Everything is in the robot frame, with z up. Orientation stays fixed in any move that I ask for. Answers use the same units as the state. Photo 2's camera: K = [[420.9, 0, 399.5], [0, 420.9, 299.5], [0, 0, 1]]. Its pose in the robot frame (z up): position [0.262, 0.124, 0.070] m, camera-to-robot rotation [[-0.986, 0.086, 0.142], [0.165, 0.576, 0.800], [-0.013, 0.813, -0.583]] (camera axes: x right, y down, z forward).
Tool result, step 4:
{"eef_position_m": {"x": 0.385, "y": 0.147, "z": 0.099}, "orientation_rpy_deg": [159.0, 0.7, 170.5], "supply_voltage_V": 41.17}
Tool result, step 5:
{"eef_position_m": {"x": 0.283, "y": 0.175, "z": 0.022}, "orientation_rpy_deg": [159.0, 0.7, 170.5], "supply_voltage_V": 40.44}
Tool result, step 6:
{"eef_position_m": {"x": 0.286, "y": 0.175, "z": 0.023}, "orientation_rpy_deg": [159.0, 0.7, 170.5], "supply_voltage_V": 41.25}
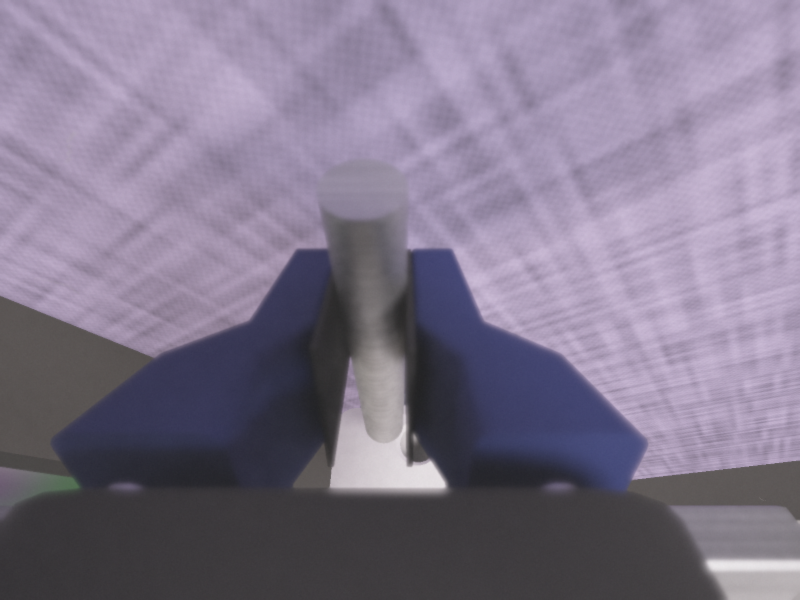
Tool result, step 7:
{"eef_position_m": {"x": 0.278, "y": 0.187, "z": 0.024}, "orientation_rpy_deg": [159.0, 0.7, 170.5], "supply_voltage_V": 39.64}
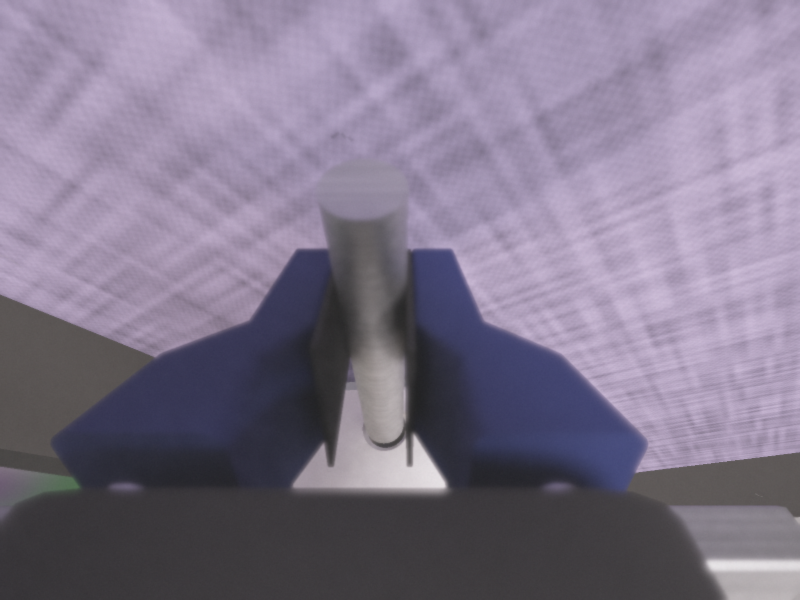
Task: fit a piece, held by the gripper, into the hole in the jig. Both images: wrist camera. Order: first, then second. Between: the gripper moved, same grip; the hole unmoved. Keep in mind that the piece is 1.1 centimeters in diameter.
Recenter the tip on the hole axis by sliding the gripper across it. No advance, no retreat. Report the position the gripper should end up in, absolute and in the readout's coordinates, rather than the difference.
{"x": 0.278, "y": 0.187, "z": 0.024}
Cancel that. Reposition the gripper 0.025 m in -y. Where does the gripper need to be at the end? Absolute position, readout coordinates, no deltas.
{"x": 0.278, "y": 0.162, "z": 0.024}
